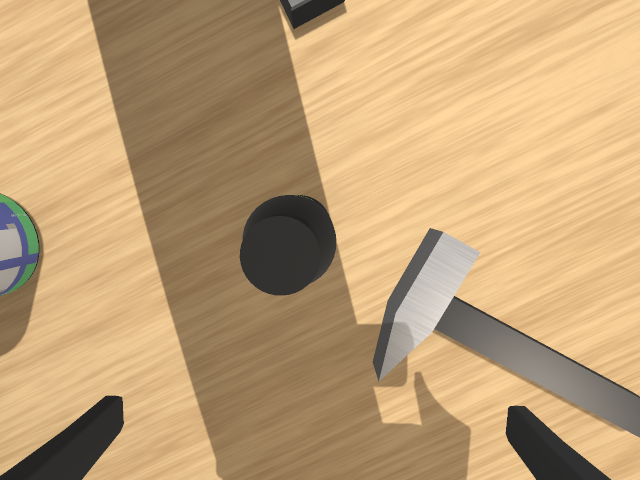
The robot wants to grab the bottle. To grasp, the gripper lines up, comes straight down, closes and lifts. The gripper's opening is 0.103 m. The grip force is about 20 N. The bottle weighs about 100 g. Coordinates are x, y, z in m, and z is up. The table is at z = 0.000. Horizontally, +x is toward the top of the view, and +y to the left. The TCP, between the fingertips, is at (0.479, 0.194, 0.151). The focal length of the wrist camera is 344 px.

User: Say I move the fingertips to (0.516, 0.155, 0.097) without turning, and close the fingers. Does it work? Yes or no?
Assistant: No
